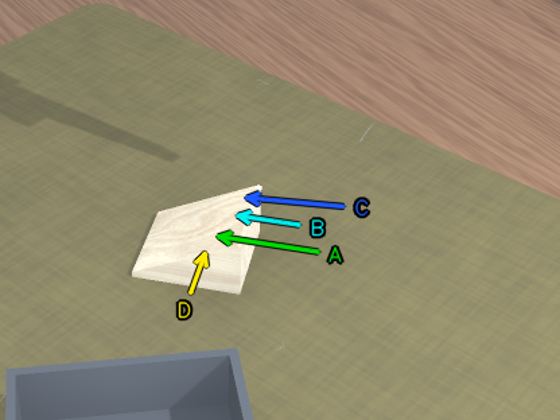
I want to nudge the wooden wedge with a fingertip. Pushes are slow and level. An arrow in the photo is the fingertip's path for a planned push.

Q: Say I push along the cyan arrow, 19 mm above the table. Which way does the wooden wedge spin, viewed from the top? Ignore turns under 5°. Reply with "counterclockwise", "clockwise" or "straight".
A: counterclockwise
